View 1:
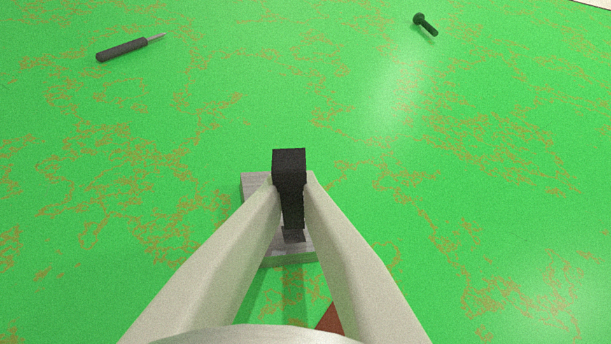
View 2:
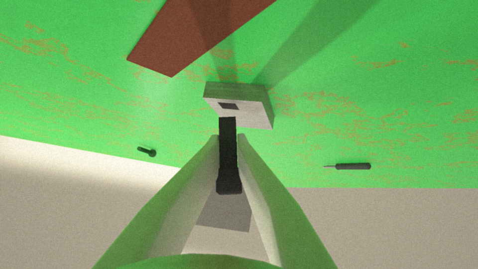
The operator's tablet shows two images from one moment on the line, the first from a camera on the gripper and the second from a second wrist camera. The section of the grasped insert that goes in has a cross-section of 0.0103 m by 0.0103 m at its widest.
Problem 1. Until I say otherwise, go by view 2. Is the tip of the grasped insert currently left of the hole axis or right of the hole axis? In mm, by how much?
1 mm right

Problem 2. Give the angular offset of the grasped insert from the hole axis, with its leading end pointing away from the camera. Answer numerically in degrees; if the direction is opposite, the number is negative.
4

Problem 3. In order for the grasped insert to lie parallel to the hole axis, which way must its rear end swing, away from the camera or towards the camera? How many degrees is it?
4 degrees away

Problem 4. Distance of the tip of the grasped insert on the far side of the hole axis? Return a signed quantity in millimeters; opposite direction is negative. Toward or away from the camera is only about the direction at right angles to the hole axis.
2

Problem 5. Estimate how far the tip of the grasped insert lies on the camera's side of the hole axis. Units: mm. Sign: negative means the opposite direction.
-2

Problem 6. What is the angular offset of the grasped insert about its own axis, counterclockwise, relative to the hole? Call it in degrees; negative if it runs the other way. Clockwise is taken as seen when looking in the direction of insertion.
-12

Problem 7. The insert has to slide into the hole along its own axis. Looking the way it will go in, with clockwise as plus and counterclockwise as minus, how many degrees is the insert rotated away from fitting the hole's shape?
+12°

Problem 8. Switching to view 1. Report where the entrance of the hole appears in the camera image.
[293, 233]

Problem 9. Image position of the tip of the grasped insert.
[294, 221]

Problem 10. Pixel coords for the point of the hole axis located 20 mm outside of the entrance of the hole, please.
[299, 209]

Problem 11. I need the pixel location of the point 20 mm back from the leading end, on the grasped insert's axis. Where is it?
[292, 196]

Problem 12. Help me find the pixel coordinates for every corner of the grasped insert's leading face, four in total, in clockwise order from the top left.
[284, 213], [304, 212], [304, 229], [284, 230]

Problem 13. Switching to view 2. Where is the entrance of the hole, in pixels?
[228, 106]

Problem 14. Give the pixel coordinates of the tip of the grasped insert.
[227, 119]

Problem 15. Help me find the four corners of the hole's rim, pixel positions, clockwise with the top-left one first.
[217, 102], [235, 103], [239, 110], [222, 108]

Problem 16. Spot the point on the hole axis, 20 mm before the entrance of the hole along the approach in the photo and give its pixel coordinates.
[223, 137]

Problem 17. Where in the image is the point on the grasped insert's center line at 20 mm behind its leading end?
[228, 150]

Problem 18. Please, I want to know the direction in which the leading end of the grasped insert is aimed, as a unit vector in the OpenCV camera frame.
[-0.04, -0.96, 0.27]

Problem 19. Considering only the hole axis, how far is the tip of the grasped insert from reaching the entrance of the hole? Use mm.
8 mm

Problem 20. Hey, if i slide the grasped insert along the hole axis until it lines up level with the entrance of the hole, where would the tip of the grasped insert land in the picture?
[229, 107]

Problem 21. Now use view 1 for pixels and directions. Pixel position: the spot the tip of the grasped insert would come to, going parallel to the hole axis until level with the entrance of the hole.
[292, 230]

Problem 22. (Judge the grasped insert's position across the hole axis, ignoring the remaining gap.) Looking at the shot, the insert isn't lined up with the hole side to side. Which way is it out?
Left

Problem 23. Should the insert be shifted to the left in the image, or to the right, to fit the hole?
It should be shifted to the right.
